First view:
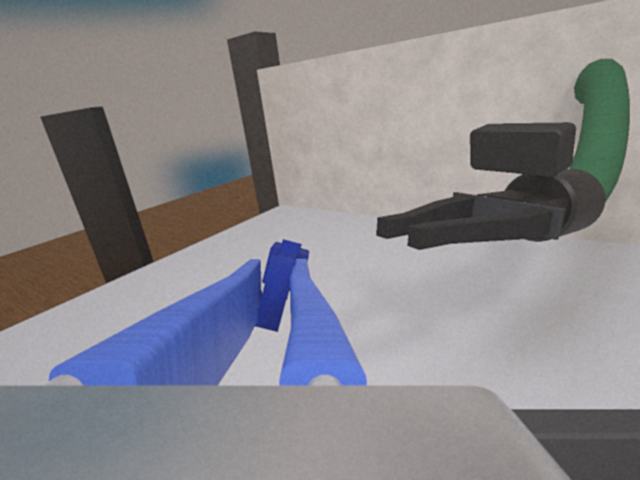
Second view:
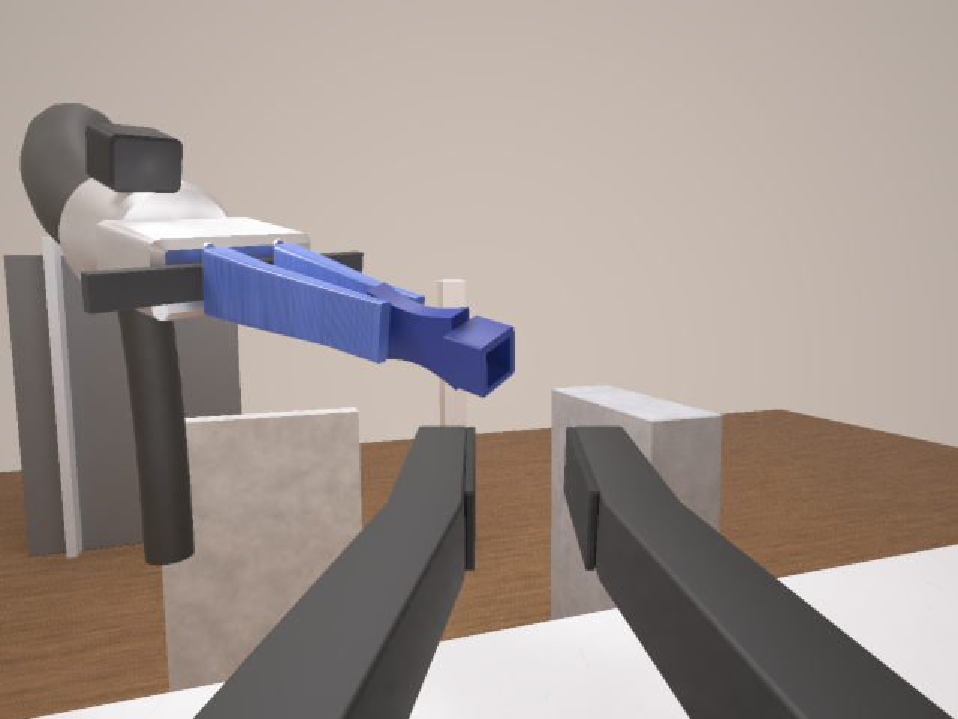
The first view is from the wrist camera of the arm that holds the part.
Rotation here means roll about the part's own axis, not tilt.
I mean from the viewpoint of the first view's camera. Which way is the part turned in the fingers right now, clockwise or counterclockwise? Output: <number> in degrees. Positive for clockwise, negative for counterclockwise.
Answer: +15
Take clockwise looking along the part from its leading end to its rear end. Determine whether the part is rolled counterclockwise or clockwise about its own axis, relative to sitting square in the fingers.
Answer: Counterclockwise
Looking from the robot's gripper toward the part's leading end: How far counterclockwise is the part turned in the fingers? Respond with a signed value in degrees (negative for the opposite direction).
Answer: -15
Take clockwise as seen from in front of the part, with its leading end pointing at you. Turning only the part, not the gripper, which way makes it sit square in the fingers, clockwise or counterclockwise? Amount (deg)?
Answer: Clockwise, 15 deg
